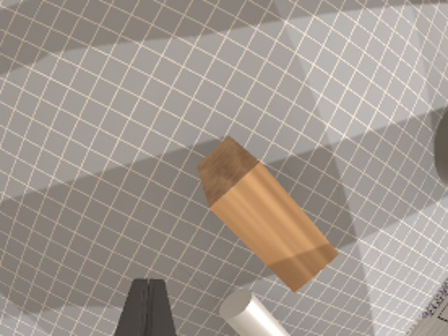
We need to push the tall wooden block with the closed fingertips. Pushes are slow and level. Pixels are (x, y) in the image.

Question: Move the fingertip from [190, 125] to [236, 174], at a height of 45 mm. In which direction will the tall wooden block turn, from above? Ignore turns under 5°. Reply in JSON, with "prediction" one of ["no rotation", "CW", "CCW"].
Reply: {"prediction": "no rotation"}
